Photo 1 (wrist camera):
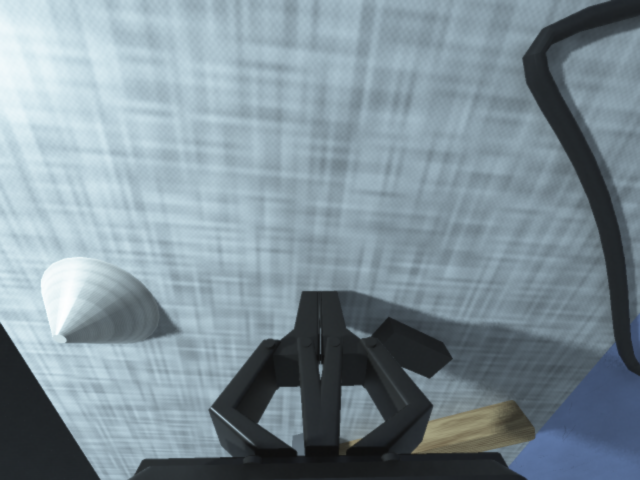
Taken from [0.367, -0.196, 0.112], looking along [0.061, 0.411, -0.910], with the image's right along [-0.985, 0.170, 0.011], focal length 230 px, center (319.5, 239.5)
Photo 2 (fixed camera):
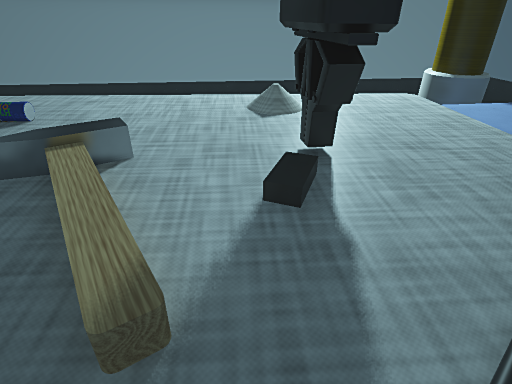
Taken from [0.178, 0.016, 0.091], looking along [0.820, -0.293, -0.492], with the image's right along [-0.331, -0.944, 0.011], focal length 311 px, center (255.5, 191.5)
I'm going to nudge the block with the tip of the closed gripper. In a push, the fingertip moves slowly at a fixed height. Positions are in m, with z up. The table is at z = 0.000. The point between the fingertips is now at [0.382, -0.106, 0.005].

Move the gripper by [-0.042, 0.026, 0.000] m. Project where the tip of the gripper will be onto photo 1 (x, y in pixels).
[393, 328]

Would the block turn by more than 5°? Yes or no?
Yes
